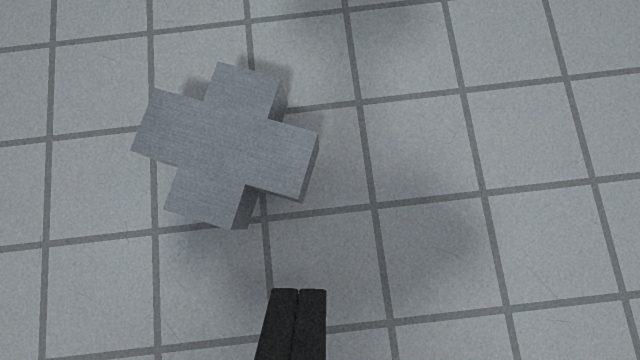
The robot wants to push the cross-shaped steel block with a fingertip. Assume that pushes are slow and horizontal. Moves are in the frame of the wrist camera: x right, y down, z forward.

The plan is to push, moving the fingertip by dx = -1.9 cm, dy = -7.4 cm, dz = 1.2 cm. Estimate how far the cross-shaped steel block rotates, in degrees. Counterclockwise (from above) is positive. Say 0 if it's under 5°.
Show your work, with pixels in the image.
The push goes from [299, 296] to [257, 116].
In the image, it goes mostly up.
The center of mass is at [233, 149]. Projected to the push's height, it's at [227, 144].
The push's line passes right of the center of mass.
Pushing up, right of the center of mass, turns it counterclockwise.
Answer: 32
